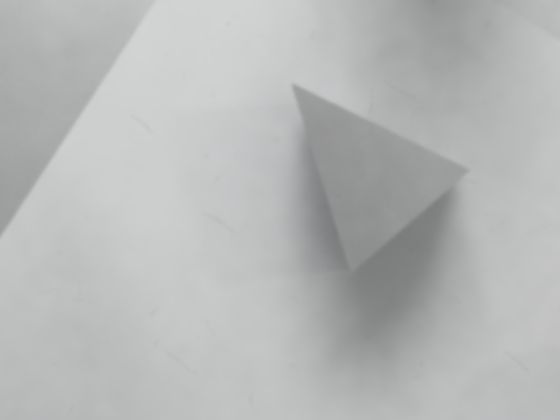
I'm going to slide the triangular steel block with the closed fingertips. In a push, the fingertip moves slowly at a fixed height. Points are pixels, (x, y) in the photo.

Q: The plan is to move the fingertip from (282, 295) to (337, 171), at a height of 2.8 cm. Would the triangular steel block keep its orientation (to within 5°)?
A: No.

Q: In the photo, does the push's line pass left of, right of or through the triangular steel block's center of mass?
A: Left of it
